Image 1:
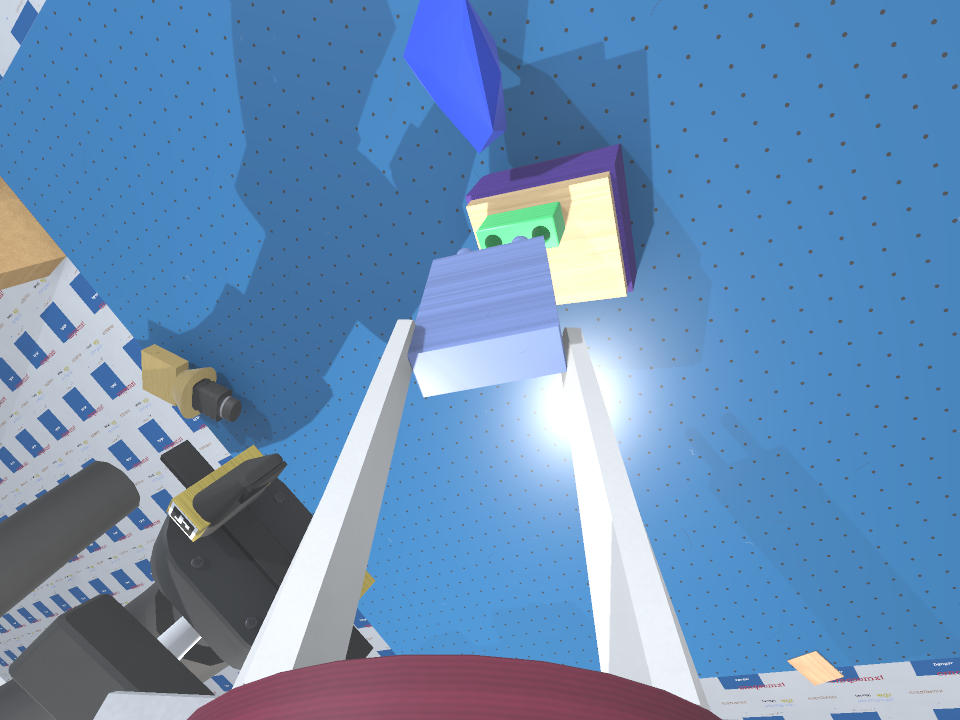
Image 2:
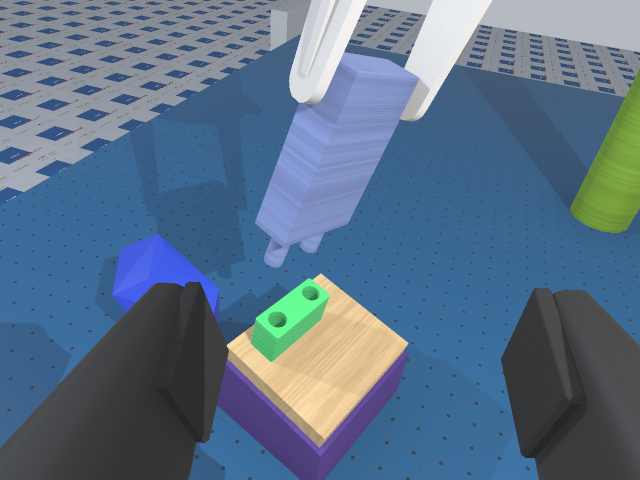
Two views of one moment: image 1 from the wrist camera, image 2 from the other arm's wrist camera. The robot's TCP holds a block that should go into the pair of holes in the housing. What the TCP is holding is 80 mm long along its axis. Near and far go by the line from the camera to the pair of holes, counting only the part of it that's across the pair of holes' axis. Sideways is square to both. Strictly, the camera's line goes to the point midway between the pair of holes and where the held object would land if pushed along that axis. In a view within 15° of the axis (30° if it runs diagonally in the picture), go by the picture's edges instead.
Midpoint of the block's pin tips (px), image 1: [493, 250]
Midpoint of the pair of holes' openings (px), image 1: [516, 239]
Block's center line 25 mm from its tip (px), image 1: [491, 276]
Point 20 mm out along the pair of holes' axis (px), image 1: [506, 258]
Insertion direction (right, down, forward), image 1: [0.26, -0.59, 0.77]
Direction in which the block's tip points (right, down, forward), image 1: [0.03, -0.56, 0.83]
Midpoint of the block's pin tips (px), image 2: [290, 254]
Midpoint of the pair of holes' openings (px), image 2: [294, 305]
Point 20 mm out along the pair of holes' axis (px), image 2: [303, 276]
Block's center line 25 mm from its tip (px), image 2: [312, 205]
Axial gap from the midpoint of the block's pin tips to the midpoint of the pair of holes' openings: 28.0 mm
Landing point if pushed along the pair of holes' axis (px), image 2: [280, 297]
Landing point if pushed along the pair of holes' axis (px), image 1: [509, 223]
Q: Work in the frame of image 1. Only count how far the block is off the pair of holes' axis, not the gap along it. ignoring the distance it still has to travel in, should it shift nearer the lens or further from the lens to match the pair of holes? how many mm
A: further from the lens, 4.5 mm
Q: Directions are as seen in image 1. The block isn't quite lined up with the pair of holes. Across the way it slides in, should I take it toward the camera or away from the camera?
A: away
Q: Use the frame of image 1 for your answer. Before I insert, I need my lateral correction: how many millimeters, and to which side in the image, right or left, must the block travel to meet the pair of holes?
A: 6.3 mm, right
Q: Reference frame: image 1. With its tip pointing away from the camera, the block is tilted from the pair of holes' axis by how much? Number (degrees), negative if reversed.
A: +9
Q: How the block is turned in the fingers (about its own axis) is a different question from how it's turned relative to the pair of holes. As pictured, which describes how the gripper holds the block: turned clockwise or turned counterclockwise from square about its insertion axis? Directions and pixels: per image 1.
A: It's held turned counterclockwise from square.
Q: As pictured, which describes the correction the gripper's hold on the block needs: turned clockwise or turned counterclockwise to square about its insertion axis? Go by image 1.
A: It needs to be turned clockwise.
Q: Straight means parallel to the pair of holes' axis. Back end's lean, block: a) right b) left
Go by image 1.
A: a
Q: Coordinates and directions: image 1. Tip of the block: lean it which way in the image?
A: Right
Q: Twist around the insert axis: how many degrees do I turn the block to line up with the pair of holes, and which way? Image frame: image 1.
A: 3°, counterclockwise
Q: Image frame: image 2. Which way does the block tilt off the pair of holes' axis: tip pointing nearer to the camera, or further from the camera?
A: Nearer
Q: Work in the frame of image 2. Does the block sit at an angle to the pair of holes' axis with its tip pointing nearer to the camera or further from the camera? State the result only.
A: Nearer
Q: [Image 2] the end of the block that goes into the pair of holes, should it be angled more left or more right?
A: right
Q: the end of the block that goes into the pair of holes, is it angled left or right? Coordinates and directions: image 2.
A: left
